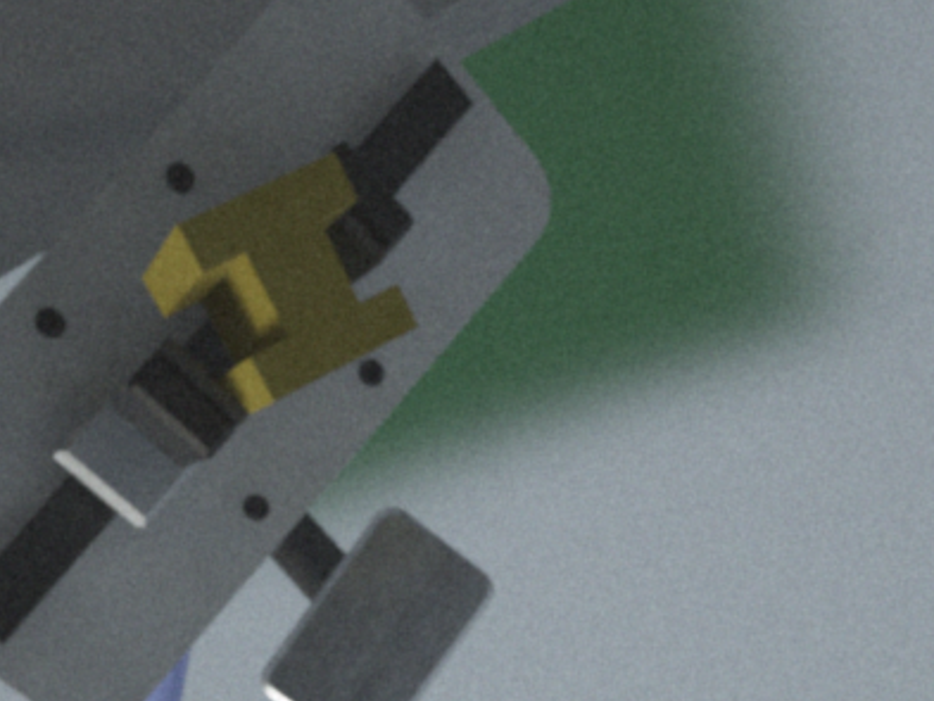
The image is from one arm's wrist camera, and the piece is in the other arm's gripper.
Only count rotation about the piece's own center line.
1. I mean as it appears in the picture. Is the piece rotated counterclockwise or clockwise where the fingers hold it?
clockwise
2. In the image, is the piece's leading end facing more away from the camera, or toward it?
toward
